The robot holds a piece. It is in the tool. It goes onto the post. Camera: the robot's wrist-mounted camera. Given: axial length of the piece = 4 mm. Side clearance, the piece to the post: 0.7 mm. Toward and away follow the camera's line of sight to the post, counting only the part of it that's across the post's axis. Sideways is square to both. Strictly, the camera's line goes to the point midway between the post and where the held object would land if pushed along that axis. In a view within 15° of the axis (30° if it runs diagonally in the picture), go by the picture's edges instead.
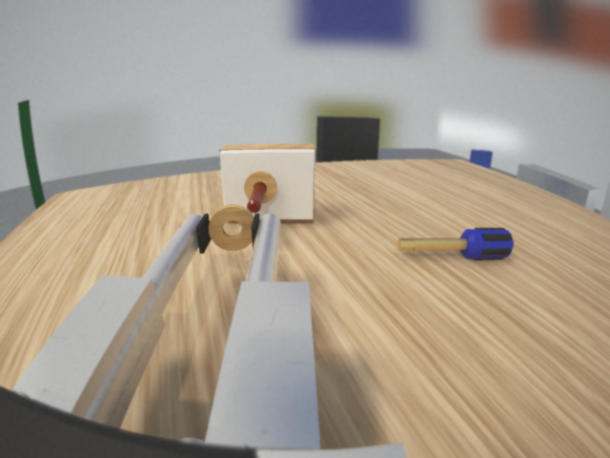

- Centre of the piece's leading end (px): (232, 226)
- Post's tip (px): (253, 207)
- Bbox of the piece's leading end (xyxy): [209, 204, 256, 247]
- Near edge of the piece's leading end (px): (240, 205)
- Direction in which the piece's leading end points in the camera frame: [-0.16, -0.41, 0.90]
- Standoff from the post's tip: 32 mm
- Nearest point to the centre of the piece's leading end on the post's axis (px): (246, 229)
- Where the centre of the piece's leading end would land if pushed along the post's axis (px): (242, 205)
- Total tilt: 9°
